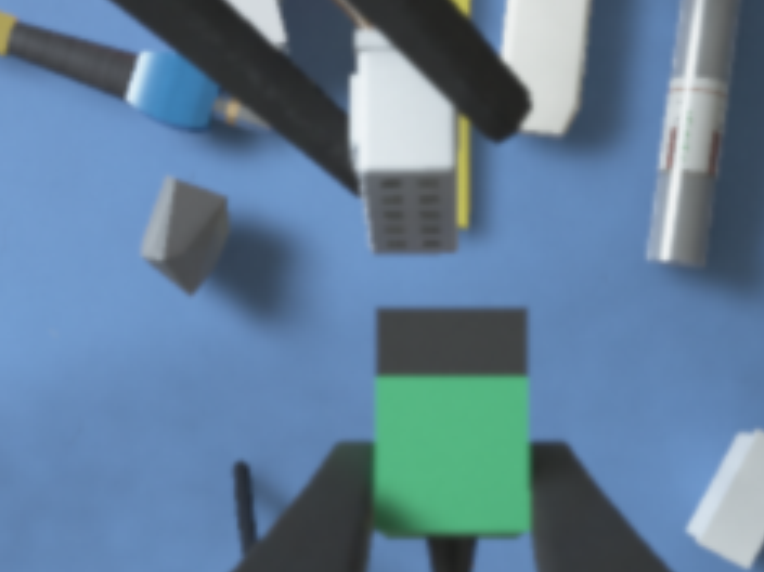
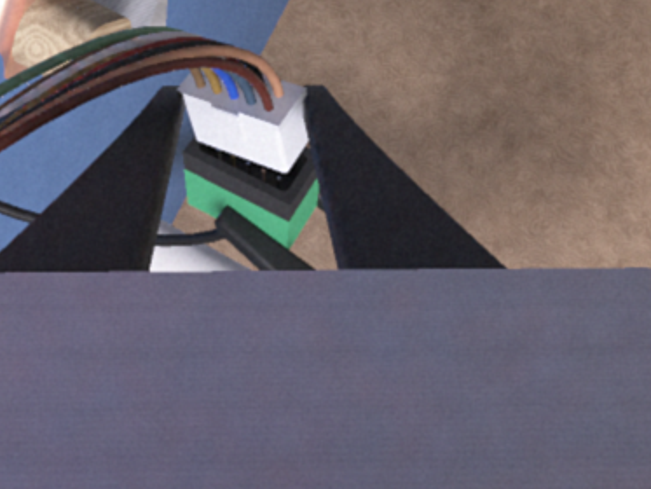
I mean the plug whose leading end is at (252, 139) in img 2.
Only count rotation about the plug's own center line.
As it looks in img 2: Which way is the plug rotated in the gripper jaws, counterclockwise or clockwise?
Clockwise

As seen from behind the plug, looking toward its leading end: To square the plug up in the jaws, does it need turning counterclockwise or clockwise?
Counterclockwise
